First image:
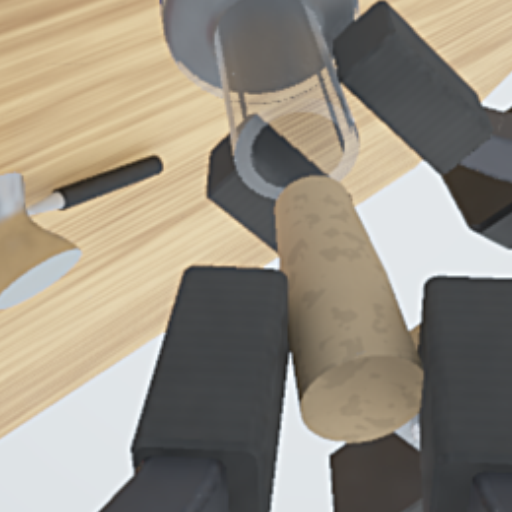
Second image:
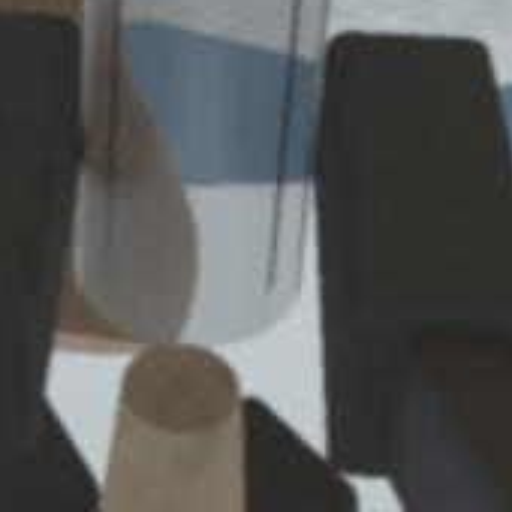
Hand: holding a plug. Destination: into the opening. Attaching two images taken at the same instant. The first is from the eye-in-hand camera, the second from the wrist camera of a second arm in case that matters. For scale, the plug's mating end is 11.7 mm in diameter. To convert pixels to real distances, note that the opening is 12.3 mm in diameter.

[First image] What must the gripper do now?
It's lined up and straight, so guide it straight in.

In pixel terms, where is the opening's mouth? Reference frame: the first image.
[297, 151]

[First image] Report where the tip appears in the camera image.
[312, 206]

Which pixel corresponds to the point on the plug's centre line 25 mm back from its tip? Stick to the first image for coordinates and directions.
[357, 372]

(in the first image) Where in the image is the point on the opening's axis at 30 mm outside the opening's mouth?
[344, 326]

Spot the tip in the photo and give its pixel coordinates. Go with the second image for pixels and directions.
[180, 386]

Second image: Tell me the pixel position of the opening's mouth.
[188, 265]

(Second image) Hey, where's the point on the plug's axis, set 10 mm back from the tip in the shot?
[173, 488]

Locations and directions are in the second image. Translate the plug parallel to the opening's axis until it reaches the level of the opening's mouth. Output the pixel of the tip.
[189, 265]

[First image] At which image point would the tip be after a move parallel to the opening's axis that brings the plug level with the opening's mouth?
[297, 151]
